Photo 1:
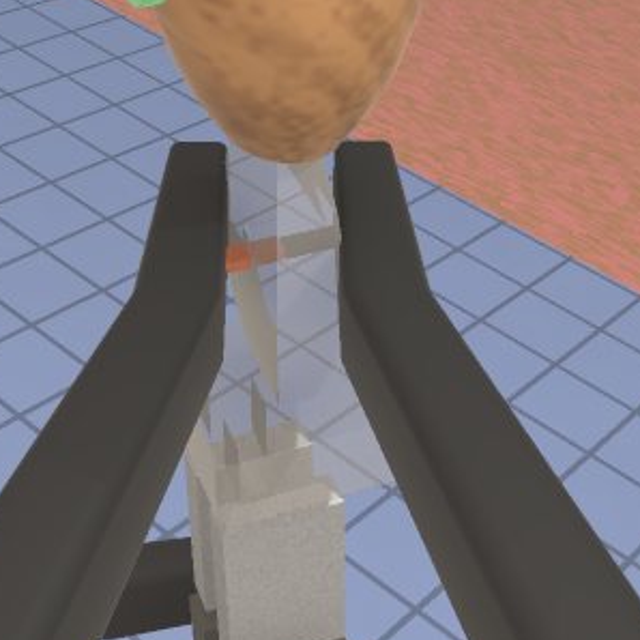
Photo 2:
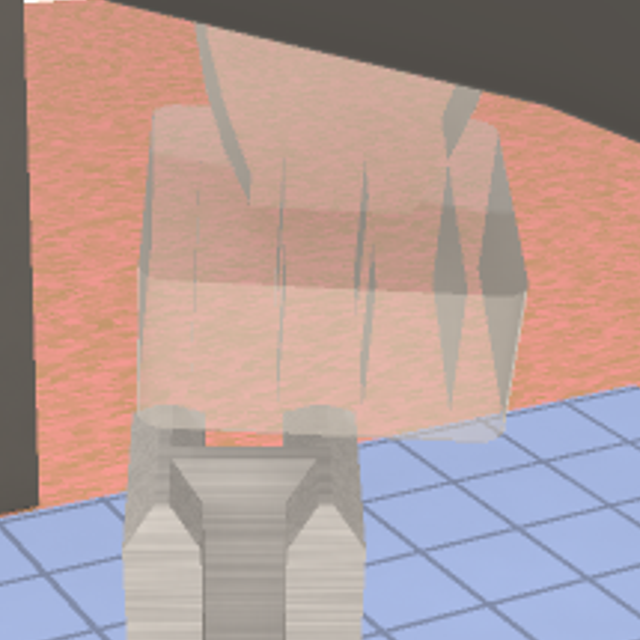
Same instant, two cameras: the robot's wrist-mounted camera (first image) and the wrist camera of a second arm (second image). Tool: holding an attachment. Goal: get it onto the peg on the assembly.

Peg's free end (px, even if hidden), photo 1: (261, 463)
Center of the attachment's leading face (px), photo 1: (282, 437)
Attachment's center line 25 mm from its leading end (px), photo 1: (281, 261)
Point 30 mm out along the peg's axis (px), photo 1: (252, 254)
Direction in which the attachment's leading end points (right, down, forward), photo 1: [0.01, 0.82, 0.58]
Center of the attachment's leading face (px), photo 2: (317, 339)
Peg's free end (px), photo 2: (244, 452)
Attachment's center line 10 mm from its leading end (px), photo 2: (330, 187)
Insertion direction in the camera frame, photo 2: [0.00, 0.74, 0.68]
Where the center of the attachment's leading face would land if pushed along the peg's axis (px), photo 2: (314, 442)
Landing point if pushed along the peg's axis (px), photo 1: (283, 486)

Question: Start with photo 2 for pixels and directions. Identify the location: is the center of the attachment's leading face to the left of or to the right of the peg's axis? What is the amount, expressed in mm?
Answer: 4.4 mm right

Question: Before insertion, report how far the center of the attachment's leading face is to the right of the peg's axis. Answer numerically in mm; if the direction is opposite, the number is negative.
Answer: 4.4

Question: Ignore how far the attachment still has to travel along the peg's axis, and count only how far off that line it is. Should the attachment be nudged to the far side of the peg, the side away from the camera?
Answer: No

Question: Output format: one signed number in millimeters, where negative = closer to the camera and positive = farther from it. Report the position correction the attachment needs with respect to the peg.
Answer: -1.2

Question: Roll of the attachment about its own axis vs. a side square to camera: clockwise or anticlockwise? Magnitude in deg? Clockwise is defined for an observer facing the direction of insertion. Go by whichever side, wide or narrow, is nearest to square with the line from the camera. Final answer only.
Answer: 4° anticlockwise

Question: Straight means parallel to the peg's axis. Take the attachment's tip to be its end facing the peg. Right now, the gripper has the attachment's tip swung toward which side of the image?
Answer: Left

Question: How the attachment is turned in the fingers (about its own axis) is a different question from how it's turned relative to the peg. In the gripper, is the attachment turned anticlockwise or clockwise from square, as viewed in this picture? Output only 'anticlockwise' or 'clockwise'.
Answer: anticlockwise

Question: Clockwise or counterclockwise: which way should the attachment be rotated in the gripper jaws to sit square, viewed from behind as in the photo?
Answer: Clockwise
